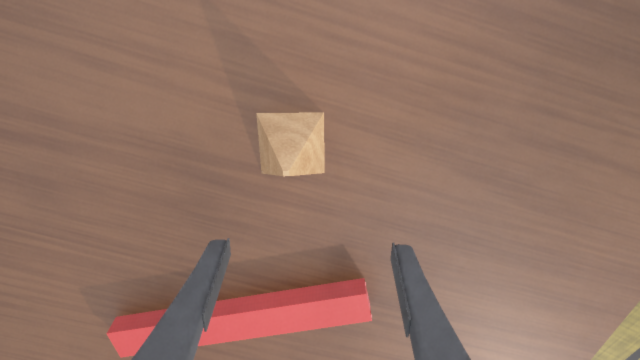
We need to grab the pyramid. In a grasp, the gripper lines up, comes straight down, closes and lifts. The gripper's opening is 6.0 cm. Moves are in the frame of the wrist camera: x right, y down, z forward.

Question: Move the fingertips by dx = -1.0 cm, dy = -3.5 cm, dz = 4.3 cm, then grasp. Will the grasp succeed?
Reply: Yes.

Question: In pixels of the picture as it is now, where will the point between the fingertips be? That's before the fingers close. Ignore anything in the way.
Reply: (291, 160)

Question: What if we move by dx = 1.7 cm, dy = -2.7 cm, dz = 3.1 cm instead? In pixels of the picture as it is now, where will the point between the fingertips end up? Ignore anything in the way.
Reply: (350, 177)

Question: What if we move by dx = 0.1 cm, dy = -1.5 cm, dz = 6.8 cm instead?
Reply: (314, 199)

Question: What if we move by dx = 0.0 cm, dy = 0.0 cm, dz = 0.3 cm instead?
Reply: (310, 247)

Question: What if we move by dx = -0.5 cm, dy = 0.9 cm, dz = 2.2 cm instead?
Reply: (300, 261)

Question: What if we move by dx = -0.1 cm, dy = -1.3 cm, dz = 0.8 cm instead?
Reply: (308, 210)

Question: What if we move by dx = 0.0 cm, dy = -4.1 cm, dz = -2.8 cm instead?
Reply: (308, 129)

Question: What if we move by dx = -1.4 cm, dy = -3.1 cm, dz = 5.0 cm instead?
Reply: (283, 169)

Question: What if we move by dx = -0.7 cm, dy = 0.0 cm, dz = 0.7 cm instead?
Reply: (293, 245)
